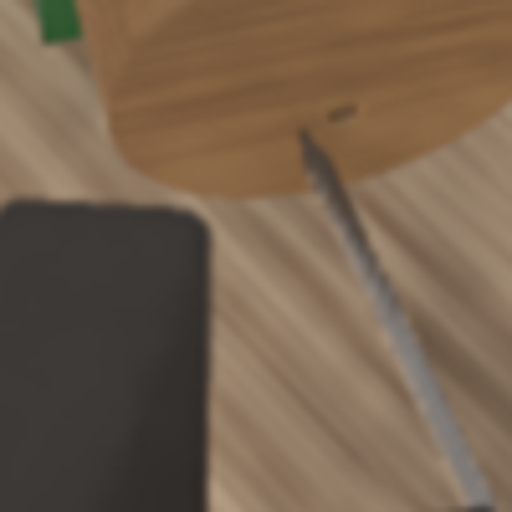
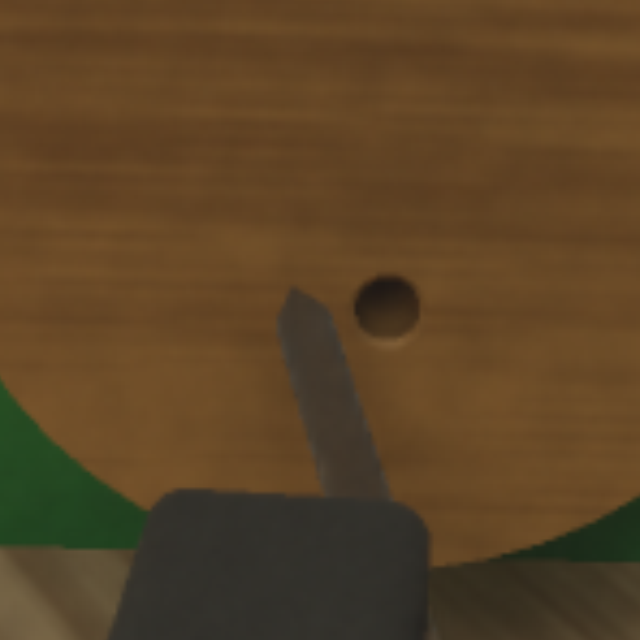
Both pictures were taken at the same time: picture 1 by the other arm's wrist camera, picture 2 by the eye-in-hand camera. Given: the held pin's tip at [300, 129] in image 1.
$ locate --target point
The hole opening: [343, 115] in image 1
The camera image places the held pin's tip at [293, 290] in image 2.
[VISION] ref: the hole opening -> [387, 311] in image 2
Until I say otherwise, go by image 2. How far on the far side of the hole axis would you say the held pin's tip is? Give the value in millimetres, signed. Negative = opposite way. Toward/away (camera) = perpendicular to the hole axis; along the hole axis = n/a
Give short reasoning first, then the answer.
Image 2: tip at [293, 290], hole at [387, 311]
Image 1: tip at [300, 129], hole at [343, 115]
Let g be the gap along the axis, d the offset away from image 2's camera, and s the offset to the right in image 2
s ≈ -4.6 mm
In image 2 it looks -1.1 mm out along the axis: 0.38 g + 0.93 d + 0.03 s = -1.1
In image 1 it looks 0.0 mm out along the axis: 0.87 g + 0.48 d + 0.09 s = 0.0
Solving: g = 1.4 mm, d = -1.6 mm
Final answer: -1.6
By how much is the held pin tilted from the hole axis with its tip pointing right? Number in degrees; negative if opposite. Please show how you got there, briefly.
Tip at [293, 290]
20 mm back along its center line: [350, 473]
If it were straight, that would be at [284, 466]
The difference has a component of 66.5 px right
At about 23.17 px/mm, that's 66.5 / 23.17 = 2.9 mm
Its tail end leans asin(2.9 / 20) = 8° that way, so its tip points left
Final answer: -8
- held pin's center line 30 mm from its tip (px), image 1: [431, 402]
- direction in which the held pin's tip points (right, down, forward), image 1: [-0.42, -0.70, 0.57]
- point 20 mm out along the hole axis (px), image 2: [390, 487]
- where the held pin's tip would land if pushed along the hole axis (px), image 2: [294, 281]
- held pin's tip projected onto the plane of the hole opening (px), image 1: [297, 118]
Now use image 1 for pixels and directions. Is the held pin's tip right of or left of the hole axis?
left
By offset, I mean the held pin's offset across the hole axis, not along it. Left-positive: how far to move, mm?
-4.3 mm
